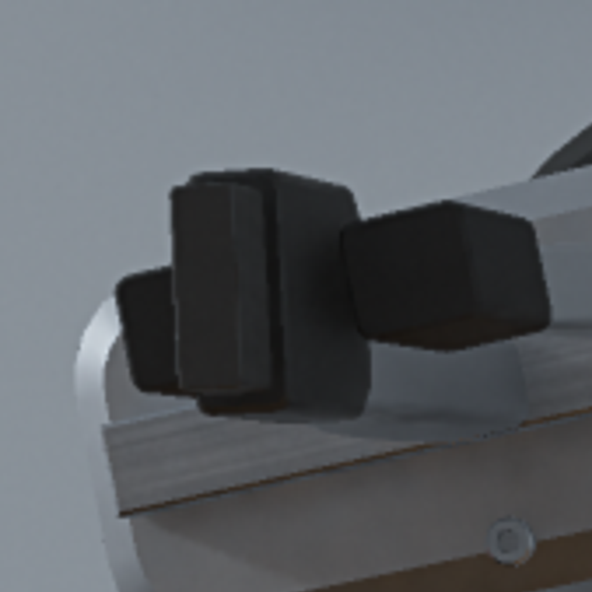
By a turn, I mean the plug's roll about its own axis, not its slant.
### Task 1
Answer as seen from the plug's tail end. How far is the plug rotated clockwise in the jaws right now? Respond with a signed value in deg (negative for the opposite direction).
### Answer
-9
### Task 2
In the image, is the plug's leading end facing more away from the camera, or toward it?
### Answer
toward
